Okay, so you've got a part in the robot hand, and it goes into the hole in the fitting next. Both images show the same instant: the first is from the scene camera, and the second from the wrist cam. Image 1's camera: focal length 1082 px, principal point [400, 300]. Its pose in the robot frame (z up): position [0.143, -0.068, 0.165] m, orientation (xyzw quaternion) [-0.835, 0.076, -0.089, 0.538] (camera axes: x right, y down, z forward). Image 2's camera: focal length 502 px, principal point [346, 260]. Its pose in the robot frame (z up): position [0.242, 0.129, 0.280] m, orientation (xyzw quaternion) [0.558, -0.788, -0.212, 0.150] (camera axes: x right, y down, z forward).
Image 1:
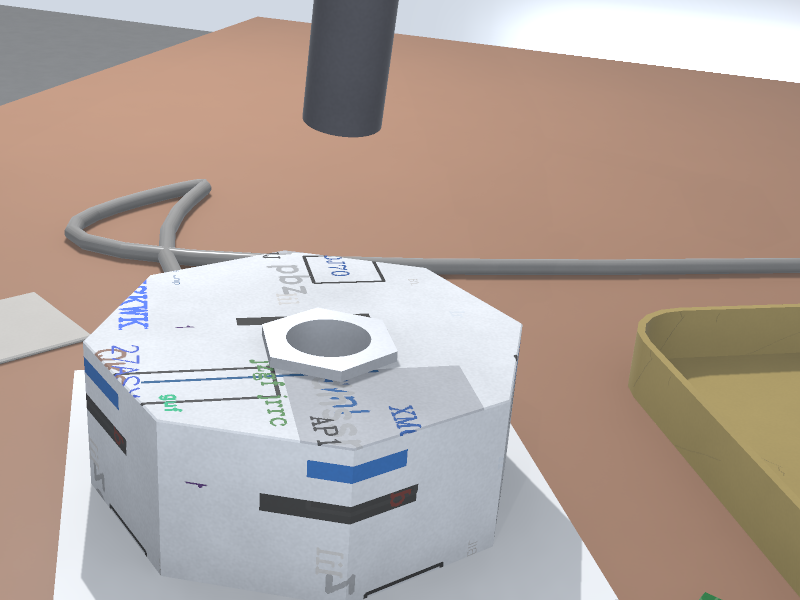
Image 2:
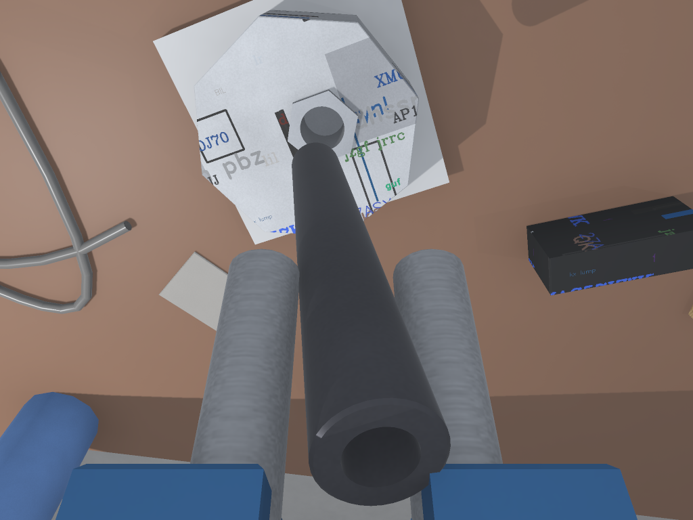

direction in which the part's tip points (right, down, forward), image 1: [-0.14, 0.85, 0.51]
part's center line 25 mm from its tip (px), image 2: [320, 186]
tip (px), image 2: [315, 166]
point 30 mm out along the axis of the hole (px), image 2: [319, 149]
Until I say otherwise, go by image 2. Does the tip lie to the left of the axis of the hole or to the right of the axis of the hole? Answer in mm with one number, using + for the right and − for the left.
0
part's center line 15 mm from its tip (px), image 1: [349, 55]
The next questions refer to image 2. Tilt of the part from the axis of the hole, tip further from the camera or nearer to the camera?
further
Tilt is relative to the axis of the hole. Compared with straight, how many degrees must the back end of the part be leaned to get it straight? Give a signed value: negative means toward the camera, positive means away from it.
+6°
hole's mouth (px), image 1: [328, 337]
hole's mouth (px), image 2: [322, 128]
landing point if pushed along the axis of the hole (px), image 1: [332, 337]
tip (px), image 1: [342, 121]
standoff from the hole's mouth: 53 mm
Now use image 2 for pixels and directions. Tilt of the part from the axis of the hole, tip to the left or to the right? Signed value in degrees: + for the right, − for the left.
-6
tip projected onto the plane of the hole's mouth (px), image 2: [321, 127]
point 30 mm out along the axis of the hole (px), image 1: [333, 219]
